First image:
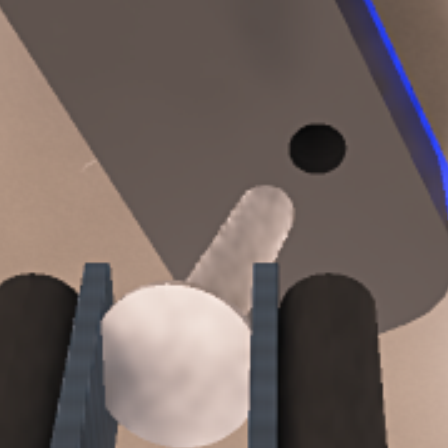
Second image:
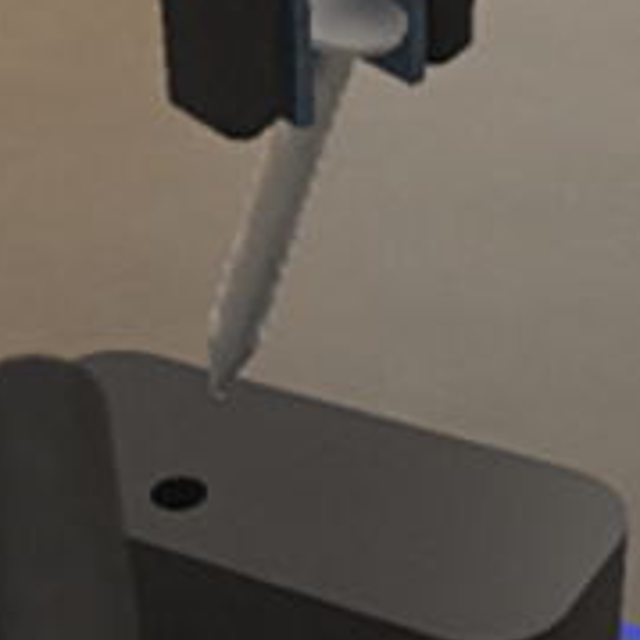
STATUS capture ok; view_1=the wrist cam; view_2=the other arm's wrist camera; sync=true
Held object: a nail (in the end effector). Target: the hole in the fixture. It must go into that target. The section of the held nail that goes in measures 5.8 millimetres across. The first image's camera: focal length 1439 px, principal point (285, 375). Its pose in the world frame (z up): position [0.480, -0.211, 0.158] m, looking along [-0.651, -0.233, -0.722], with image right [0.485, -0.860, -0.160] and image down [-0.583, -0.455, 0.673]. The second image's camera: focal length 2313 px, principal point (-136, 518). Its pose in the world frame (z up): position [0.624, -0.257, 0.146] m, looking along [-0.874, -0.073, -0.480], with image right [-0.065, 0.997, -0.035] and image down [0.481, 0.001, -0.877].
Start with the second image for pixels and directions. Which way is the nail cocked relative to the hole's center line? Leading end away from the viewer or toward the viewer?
away
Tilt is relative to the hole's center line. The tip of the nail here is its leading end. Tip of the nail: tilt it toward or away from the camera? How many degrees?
Toward, 10.5°
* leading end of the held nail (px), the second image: (215, 394)
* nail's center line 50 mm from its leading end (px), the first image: (180, 359)
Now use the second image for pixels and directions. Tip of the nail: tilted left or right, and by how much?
Left by 15.5°
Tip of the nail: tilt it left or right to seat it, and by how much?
Right by 15.5°
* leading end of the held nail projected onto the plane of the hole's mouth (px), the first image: (278, 132)
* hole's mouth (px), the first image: (317, 149)
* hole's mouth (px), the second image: (178, 493)
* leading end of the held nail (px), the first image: (278, 192)
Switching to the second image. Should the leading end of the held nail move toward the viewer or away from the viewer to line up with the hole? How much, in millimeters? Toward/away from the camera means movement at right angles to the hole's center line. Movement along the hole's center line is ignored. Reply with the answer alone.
toward, 0.5 mm
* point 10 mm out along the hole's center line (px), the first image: (319, 195)
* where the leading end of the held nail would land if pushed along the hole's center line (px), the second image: (221, 487)
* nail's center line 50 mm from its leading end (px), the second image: (336, 21)
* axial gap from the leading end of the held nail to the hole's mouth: 12.8 mm
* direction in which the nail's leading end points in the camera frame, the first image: [0.14, -0.36, 0.92]
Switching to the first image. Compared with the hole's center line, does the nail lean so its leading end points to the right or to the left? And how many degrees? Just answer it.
right, 7.7 deg
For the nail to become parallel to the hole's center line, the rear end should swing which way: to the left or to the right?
right
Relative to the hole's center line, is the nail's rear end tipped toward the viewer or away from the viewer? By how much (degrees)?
toward, 17.0 deg
